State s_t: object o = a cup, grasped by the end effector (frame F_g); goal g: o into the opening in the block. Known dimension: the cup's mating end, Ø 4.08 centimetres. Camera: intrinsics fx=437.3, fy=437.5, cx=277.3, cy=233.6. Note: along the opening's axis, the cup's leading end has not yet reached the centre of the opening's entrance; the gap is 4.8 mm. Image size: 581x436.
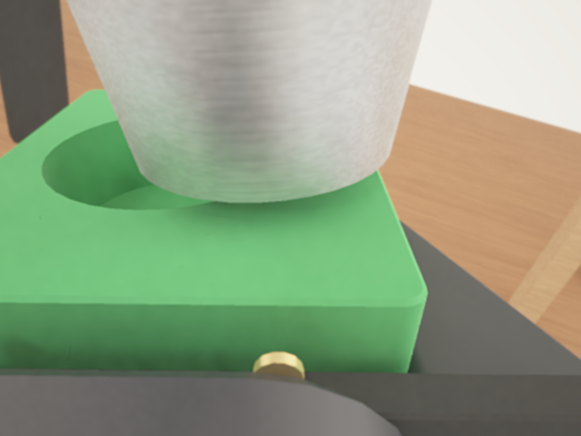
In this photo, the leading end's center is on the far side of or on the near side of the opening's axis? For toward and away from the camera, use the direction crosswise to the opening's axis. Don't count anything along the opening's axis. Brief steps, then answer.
Leading end at (263, 143), opening at (170, 149)
Gap along the axis ≈ 4.8 mm
Pushed straight in, it lands at (264, 169)
Its miss has a component of 25.1 px to the near side
Scale that way ≈ 2.3 px/mm
Offset = 25.1 / 2.3 = 10.9 mm
Answer: near side
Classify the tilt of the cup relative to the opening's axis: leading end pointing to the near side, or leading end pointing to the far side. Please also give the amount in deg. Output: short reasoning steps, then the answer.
If it were straight, the cup would be seen about 68° from end-on
It's seen about 69° from end-on
Its back end leans 69 - 68 = 1° to the far side, so its leading end points to the near side
Answer: near side, 1°
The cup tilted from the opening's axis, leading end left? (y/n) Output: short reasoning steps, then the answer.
Leading end at (263, 143)
10 mm back along its center line: (259, 81)
If it were straight, that would be at (262, 81)
The difference has a component of 3.0 px left
At about 6.5 px/mm, that's 3.0 / 6.5 = 0.5 mm
Its back end leans asin(0.5 / 10) = 3° that way, so its leading end points right
Answer: no
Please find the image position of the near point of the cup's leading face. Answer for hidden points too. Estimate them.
(283, 200)
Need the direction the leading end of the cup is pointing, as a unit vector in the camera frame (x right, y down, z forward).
[0.05, 0.84, 0.54]
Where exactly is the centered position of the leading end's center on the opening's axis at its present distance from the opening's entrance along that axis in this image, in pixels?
(166, 125)
